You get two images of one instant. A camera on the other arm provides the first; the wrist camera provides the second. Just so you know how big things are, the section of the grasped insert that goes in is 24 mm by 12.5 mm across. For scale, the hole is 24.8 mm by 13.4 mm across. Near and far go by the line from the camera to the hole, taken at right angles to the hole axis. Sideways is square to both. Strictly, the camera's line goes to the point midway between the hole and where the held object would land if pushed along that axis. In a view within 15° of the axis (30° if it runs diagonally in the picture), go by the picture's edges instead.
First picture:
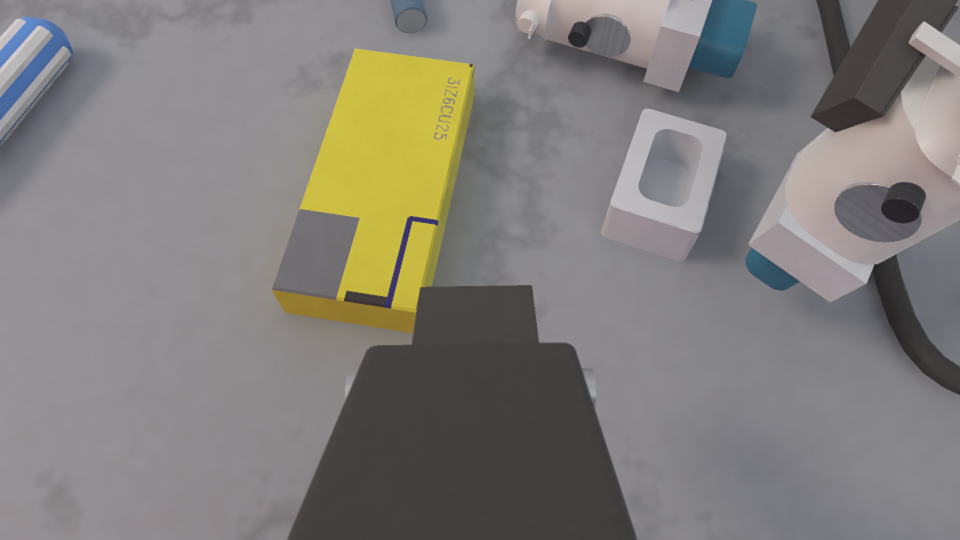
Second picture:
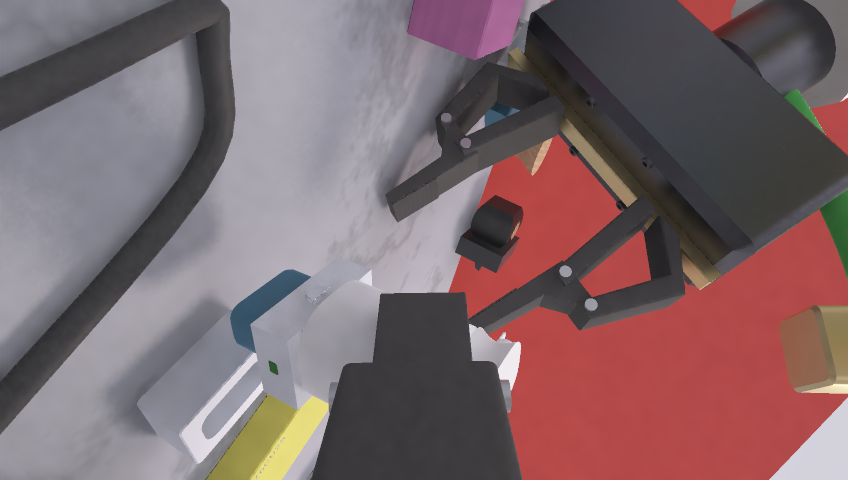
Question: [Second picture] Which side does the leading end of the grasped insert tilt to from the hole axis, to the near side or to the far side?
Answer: far side

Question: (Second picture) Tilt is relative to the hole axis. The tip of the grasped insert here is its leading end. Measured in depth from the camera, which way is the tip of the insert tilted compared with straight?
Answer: Away from the camera

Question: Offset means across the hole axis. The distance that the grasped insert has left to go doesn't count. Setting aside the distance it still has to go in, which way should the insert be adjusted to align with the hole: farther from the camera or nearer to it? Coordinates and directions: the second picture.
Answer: Farther

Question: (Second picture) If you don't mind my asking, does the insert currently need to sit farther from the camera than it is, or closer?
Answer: farther

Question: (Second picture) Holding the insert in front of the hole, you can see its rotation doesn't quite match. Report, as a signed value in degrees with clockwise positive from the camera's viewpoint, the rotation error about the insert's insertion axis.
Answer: +12.5 degrees

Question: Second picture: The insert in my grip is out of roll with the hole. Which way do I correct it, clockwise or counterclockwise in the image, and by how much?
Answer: Counterclockwise, by 12.5°.

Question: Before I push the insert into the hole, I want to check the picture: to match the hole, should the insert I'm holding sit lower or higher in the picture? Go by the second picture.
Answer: lower

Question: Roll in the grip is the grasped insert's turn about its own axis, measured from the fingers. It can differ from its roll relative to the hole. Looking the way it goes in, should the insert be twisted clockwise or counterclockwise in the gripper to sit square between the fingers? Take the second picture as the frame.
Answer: It should be twisted counterclockwise in the gripper.

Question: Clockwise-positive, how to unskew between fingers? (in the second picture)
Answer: -3.2°

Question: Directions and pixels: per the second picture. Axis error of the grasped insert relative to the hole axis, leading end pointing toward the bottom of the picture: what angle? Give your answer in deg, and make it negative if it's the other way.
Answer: 4.1
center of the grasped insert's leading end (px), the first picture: x=778, y=248
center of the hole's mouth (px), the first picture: x=671, y=166
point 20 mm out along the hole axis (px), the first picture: x=692, y=116
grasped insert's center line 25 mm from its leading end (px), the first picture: x=849, y=199
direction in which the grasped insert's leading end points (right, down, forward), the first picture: [-0.22, 0.39, 0.90]
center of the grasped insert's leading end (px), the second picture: x=264, y=304
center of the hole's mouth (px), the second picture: x=235, y=398
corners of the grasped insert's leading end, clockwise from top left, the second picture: x=227, y=310, x=291, y=264, x=296, y=298, x=236, y=346
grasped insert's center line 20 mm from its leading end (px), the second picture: x=323, y=331
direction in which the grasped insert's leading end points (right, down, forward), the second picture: [-0.86, -0.27, 0.43]
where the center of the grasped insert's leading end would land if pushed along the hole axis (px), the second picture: x=259, y=301
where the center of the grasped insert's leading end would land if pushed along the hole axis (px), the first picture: x=775, y=251
